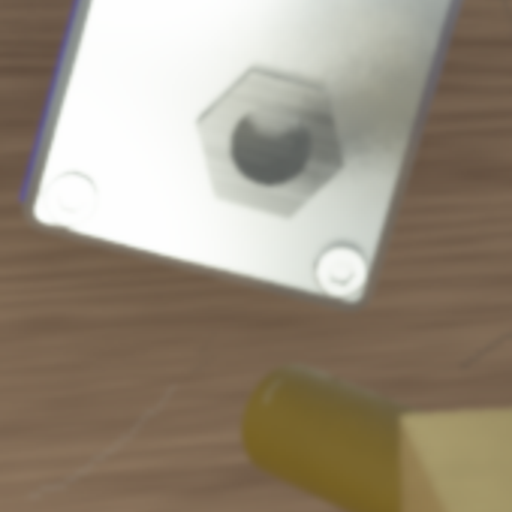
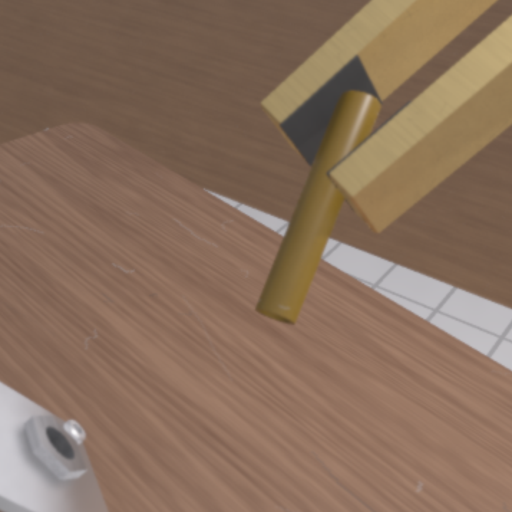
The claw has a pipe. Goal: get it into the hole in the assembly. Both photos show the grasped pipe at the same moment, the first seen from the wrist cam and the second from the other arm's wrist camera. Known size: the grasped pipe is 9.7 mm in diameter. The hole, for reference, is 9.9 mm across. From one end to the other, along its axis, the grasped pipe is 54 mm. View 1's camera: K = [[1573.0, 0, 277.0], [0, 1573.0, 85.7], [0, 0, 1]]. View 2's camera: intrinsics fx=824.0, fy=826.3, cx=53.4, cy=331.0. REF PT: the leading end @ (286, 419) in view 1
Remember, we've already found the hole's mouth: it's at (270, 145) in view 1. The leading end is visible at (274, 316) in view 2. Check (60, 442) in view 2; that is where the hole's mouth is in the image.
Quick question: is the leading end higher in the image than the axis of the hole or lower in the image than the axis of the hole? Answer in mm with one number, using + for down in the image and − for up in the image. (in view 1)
14.5

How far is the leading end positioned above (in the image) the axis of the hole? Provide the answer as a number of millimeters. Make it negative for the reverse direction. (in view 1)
-14.5

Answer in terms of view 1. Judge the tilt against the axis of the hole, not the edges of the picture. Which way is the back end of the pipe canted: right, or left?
It's canted right.

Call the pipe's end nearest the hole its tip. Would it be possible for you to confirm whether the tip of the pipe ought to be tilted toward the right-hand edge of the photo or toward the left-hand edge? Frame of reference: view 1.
It ought to be tilted toward the right-hand edge.

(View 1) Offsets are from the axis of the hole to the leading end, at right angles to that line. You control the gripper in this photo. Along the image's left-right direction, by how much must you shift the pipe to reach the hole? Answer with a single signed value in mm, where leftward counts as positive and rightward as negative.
-3.0 mm
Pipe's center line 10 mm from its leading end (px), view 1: (361, 452)
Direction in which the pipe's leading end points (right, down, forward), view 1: [-0.60, -0.10, 0.80]
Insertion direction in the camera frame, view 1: [-0.08, -0.12, 0.99]
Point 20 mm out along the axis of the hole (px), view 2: (121, 391)
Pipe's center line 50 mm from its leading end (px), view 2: (353, 117)
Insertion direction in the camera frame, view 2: [-0.71, 0.64, 0.30]
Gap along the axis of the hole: 56.4 mm
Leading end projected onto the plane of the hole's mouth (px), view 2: (98, 462)
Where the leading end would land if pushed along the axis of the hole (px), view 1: (245, 264)
